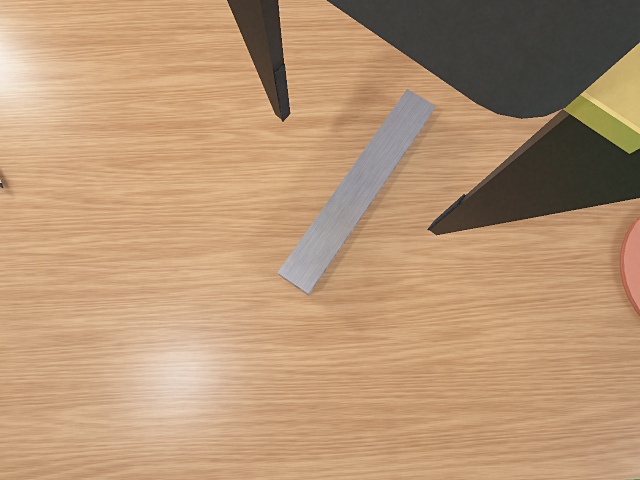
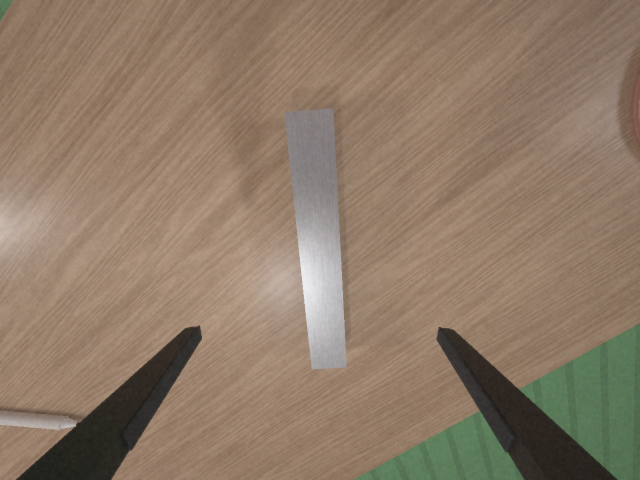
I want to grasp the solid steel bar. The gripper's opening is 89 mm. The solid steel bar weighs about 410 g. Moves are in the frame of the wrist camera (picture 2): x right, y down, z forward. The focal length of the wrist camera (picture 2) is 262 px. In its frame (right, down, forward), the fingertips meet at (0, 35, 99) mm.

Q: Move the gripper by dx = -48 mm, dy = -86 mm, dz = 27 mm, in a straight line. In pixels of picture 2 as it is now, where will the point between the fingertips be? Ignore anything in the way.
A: (219, 133)

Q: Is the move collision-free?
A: No

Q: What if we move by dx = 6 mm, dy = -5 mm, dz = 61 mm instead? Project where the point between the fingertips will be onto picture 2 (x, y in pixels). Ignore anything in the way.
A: (328, 288)
